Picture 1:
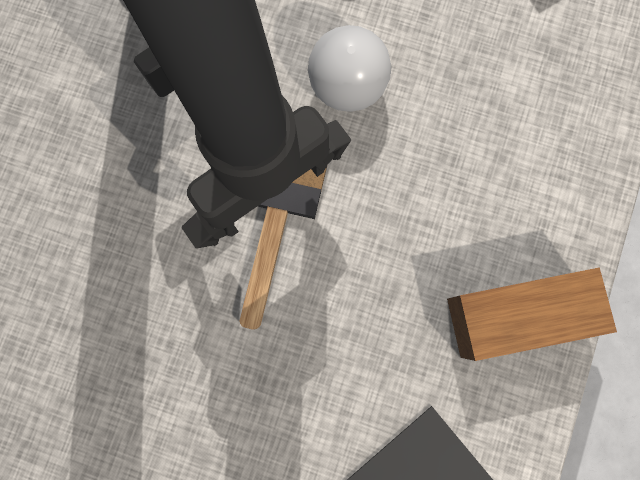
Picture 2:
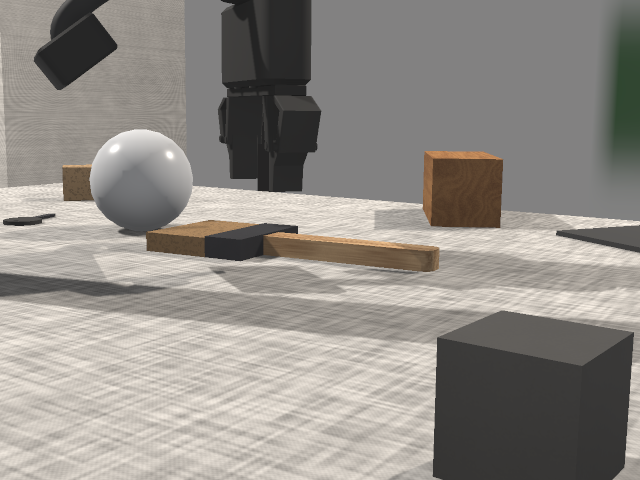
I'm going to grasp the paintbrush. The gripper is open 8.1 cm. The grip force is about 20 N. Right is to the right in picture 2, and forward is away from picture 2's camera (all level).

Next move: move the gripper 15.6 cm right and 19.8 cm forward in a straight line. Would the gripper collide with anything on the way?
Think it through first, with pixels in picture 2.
Path of the gripper's tip: (263, 184) to (461, 165)
Height above the table: 4.3 cm to 4.3 cm
After 20.5 cm, a finger hits the block at (467, 171).
Answer: Yes
